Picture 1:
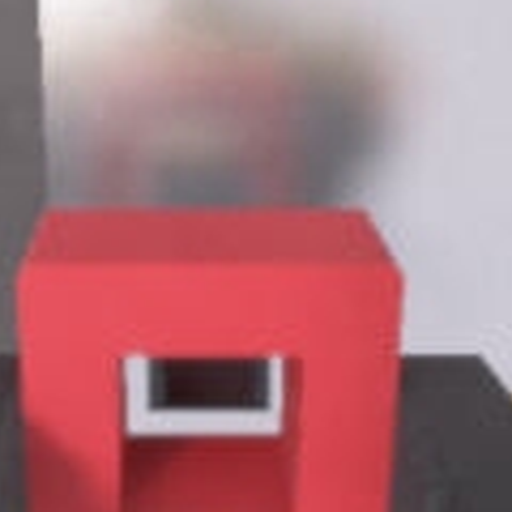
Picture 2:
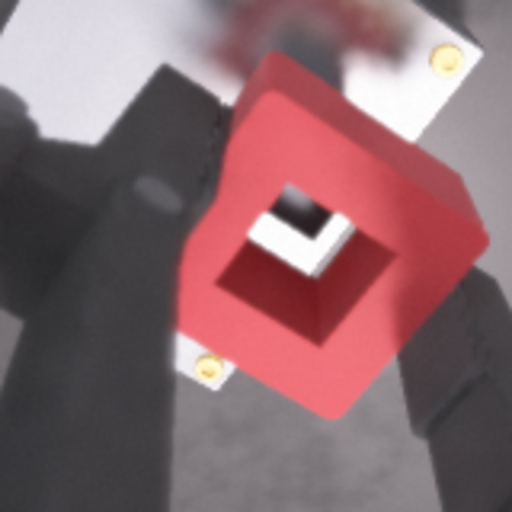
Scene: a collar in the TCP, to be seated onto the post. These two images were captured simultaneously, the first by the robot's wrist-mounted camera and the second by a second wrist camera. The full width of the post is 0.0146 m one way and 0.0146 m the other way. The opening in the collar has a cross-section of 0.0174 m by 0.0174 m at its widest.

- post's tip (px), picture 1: (209, 359)
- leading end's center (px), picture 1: (204, 363)
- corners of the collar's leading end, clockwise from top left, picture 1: (39, 207), (372, 207), (352, 502), (53, 502)
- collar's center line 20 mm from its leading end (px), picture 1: (209, 437)
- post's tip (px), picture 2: (302, 189)
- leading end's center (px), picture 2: (302, 206)
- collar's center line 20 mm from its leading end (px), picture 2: (304, 266)
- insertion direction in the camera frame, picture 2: [0.00, -0.42, 0.91]
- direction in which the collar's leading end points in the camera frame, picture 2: [0.00, -0.42, 0.91]
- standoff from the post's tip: 3.6 mm
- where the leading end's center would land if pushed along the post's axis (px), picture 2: (302, 197)
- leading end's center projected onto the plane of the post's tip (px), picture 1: (203, 351)

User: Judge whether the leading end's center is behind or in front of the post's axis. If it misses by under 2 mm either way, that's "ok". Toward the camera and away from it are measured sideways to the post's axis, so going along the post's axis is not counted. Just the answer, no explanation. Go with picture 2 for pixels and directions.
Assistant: ok

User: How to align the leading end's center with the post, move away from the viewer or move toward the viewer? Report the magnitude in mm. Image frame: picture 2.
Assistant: toward, 1.2 mm

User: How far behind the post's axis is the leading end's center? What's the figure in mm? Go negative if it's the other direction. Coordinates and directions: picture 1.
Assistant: -1.0

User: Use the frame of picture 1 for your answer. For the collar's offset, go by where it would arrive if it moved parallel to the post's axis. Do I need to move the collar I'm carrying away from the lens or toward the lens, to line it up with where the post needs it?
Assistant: I need to move it away from the lens.

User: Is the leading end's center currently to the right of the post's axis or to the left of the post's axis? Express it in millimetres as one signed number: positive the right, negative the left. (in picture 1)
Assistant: -0.6
